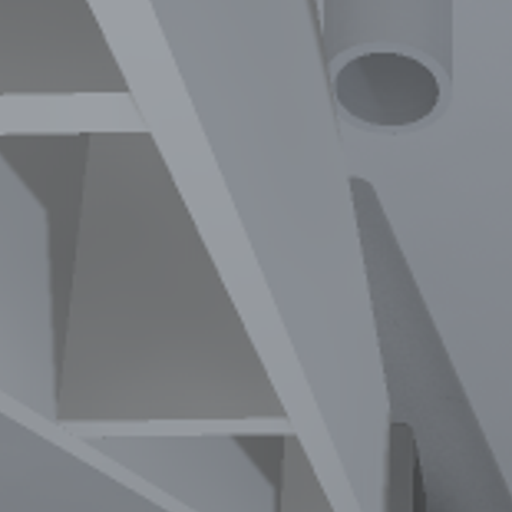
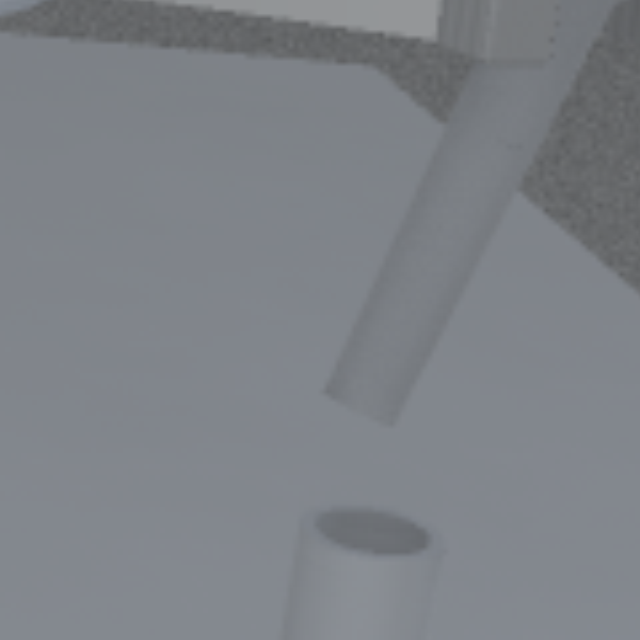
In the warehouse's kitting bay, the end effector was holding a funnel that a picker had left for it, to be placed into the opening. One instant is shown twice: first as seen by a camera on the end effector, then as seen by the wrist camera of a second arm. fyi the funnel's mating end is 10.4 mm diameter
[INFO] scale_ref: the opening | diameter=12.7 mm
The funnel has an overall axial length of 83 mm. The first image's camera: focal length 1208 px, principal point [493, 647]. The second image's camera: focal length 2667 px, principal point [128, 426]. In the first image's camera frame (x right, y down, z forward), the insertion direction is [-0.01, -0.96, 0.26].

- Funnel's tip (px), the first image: [342, 202]
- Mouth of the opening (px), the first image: [387, 90]
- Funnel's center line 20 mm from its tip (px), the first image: [398, 339]
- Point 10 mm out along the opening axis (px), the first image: [385, 161]
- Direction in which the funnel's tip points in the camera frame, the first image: [-0.36, -0.89, 0.27]
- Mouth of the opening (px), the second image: [372, 531]
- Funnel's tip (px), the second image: [358, 409]
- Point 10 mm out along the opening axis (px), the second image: [387, 445]
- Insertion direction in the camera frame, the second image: [-0.13, 0.93, 0.34]
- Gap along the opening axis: 14.8 mm
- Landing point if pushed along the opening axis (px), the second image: [336, 538]
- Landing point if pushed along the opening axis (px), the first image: [345, 97]
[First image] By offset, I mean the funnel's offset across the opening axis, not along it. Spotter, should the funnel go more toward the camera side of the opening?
Yes
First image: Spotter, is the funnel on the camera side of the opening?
No
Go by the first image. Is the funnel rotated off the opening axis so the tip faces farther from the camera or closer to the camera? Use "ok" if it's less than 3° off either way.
Farther
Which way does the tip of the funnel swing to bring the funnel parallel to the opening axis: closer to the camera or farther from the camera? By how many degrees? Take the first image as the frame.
4° closer
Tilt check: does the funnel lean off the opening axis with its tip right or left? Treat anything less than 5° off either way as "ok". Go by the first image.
Left
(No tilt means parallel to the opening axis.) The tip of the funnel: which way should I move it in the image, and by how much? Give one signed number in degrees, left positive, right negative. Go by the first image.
-20°
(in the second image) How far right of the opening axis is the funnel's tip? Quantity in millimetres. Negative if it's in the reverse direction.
-3.7
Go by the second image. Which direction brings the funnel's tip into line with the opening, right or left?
Right
